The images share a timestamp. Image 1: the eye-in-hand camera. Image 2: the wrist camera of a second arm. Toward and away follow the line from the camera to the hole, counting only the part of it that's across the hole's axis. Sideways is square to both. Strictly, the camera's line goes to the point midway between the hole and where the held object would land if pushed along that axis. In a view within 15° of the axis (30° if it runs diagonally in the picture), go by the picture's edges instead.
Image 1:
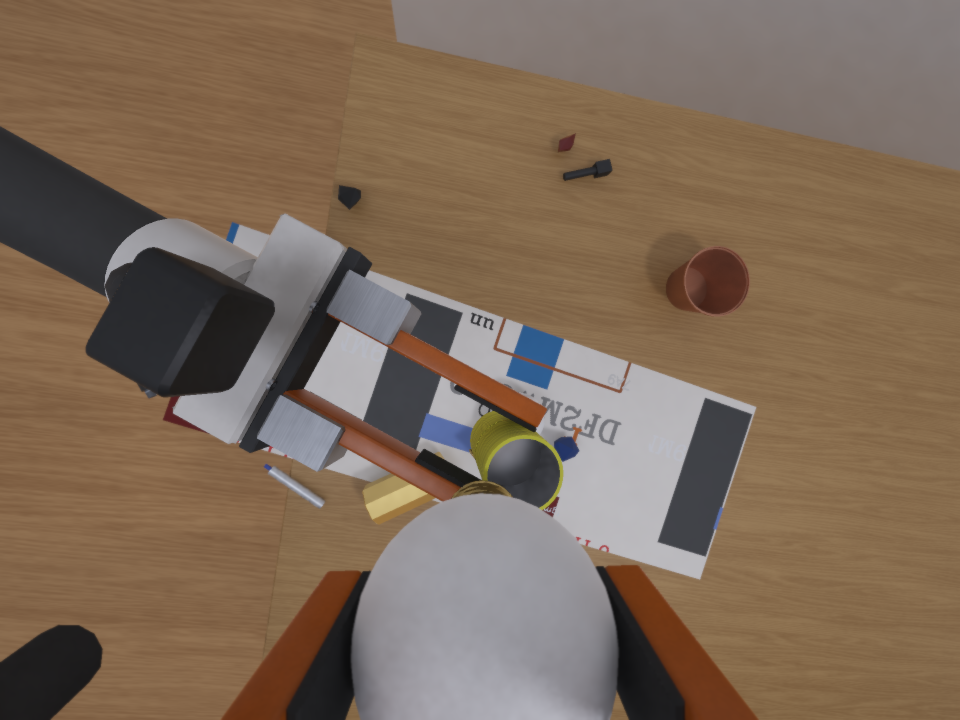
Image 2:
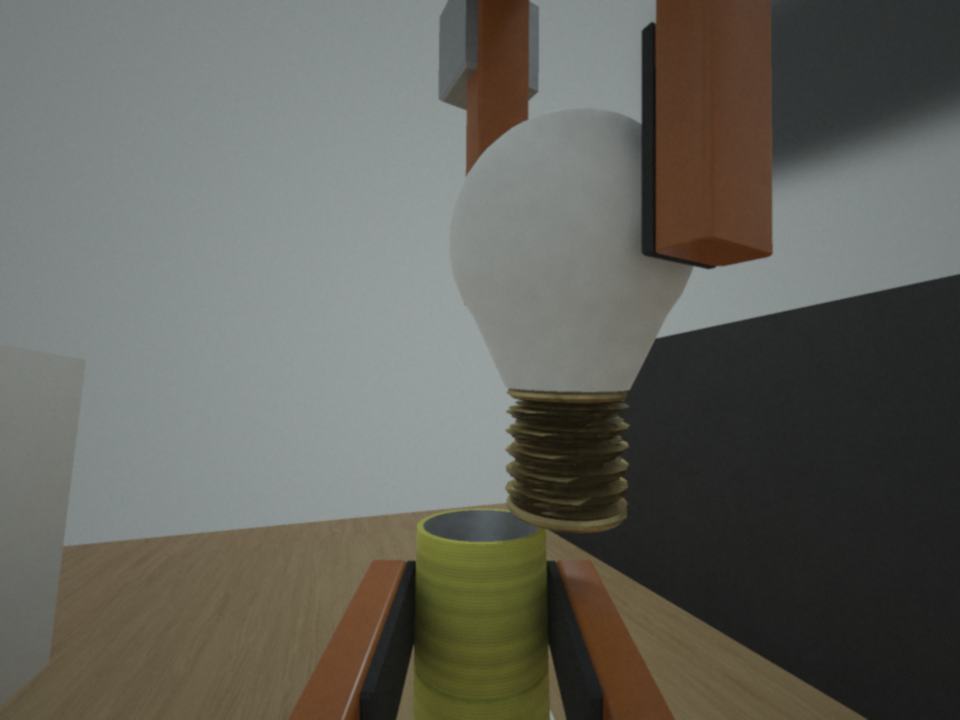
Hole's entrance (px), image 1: (524, 475)
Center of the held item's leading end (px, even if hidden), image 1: (482, 516)
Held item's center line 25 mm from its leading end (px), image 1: (483, 551)
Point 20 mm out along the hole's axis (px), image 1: (538, 497)
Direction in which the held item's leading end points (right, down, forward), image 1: [0.00, 0.02, 1.00]
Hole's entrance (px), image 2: (481, 523)
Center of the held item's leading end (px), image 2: (564, 509)
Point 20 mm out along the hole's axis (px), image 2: (481, 436)
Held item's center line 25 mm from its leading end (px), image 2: (565, 392)
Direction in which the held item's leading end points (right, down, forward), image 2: [-0.01, 1.00, -0.02]
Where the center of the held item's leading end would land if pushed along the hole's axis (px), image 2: (565, 534)
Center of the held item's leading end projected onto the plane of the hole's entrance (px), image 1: (480, 509)
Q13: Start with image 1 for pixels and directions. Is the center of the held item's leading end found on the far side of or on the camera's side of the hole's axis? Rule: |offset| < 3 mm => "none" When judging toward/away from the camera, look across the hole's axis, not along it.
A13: Far side
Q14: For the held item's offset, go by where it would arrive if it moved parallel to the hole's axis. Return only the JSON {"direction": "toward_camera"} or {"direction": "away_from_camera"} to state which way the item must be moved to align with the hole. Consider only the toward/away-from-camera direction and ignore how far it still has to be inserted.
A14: {"direction": "toward_camera"}
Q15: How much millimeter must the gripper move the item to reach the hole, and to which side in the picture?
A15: 19.2 mm to the right
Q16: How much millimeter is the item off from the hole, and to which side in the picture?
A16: 19.2 mm to the left
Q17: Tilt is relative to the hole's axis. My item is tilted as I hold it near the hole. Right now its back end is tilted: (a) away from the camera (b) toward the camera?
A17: b
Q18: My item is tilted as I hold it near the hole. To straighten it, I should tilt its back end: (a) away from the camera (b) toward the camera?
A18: a
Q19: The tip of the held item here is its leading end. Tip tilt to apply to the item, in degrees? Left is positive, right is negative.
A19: +5°
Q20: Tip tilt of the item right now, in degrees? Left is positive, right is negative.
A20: -5°
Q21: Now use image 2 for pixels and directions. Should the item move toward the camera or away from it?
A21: away
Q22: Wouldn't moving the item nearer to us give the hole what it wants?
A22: No
